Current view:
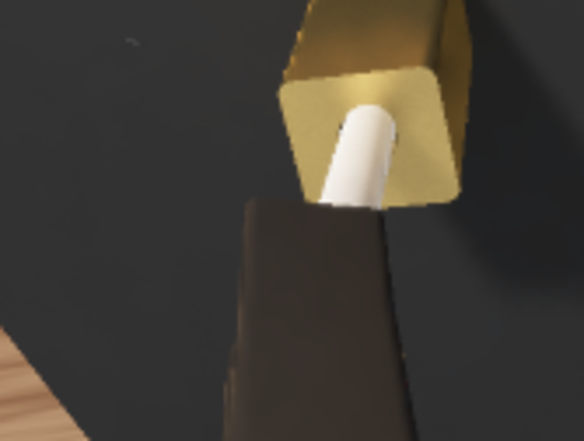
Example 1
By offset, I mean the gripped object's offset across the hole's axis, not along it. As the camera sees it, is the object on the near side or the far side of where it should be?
the near side
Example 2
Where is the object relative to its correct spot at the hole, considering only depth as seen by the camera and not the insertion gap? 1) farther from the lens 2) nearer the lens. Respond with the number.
2
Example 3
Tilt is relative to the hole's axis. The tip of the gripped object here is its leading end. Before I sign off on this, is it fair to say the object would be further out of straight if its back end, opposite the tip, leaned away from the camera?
No
